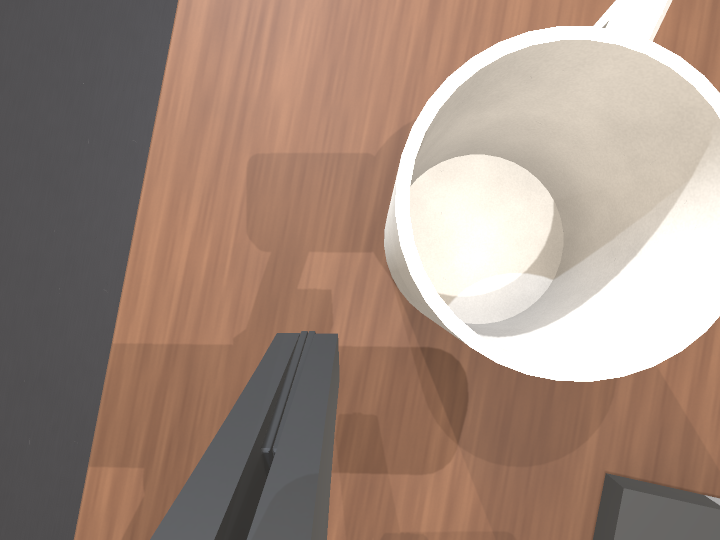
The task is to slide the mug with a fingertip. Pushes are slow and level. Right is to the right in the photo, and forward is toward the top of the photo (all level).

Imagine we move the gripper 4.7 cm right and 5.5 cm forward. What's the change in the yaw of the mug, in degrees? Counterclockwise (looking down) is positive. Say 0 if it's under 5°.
-25

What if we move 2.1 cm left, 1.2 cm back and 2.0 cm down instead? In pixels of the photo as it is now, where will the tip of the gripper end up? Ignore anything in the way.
(262, 373)

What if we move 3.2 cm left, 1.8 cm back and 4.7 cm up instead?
(84, 505)
